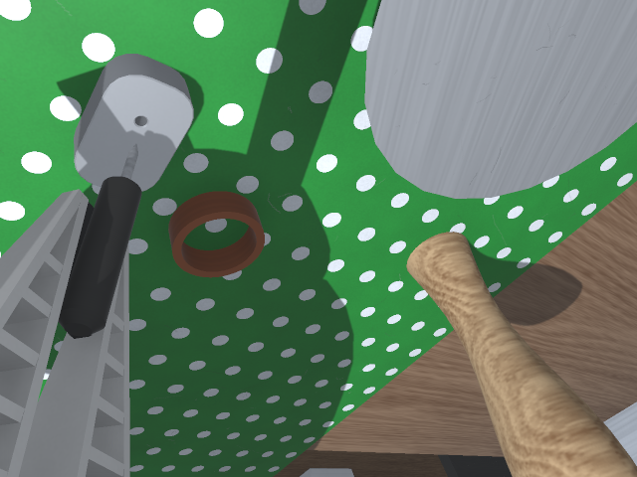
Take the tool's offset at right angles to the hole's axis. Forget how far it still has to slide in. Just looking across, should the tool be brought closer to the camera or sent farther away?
closer
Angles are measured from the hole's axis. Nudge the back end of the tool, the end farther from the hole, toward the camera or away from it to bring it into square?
Toward the camera
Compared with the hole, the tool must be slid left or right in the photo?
Right
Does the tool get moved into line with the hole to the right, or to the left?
right
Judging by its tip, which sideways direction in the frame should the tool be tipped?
Left
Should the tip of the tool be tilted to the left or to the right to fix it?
The tip should be tilted to the left.
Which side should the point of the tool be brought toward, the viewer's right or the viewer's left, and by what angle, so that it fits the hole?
The viewer's left, 16°
